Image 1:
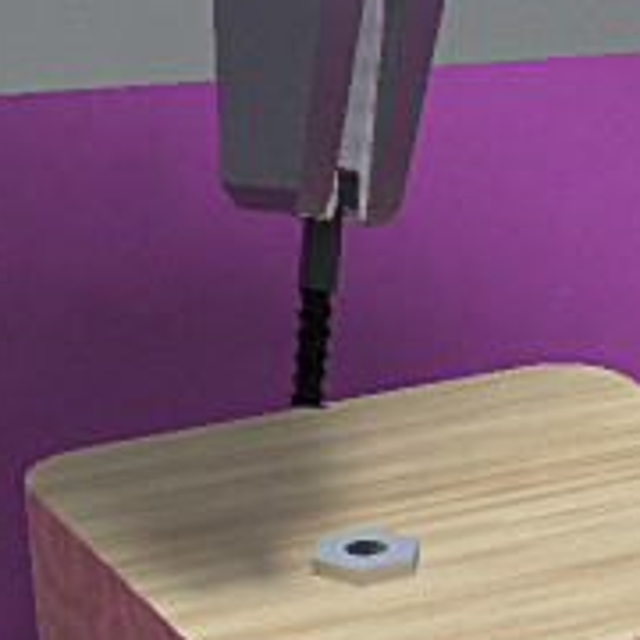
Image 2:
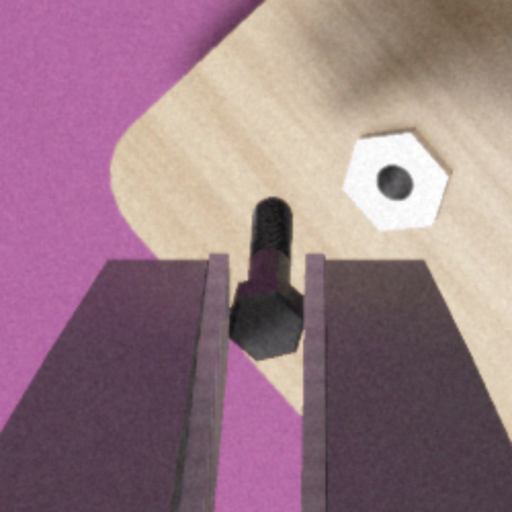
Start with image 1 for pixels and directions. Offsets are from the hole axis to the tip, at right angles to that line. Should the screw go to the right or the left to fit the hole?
It should go to the right.

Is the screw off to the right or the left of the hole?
It's off to the left.

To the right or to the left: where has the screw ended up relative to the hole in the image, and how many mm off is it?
To the left, 4 mm

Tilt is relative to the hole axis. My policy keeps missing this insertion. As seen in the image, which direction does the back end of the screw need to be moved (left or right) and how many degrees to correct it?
Left, 8 degrees

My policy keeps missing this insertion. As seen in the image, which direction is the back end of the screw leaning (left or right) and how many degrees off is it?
Right, 8 degrees

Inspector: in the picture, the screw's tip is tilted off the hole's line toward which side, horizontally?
Left

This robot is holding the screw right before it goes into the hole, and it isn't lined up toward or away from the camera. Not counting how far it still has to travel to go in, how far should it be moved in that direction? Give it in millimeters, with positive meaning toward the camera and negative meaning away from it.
-4 mm

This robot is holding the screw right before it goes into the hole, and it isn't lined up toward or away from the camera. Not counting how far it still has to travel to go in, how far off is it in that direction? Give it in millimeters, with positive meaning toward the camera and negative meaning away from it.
+4 mm

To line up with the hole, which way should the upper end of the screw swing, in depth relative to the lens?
Toward the lens

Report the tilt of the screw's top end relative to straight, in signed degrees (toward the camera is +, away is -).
-19°

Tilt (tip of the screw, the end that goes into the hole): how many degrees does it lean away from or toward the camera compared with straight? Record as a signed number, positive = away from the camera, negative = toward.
-19°
